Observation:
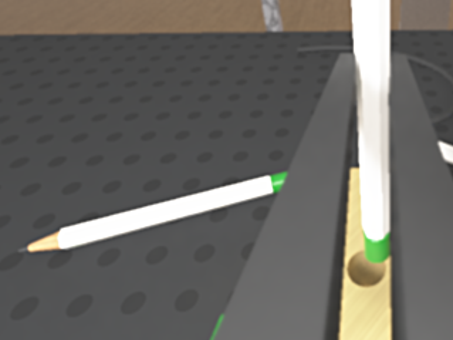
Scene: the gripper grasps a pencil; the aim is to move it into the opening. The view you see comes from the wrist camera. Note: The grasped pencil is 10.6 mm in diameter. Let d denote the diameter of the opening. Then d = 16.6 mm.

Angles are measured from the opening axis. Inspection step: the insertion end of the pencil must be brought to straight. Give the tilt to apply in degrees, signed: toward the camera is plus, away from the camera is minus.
-8°
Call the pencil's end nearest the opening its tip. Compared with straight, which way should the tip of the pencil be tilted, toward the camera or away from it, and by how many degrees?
Away from the camera, 8°
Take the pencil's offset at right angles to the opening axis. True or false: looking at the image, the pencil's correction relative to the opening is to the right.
False
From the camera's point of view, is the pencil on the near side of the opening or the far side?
The near side.
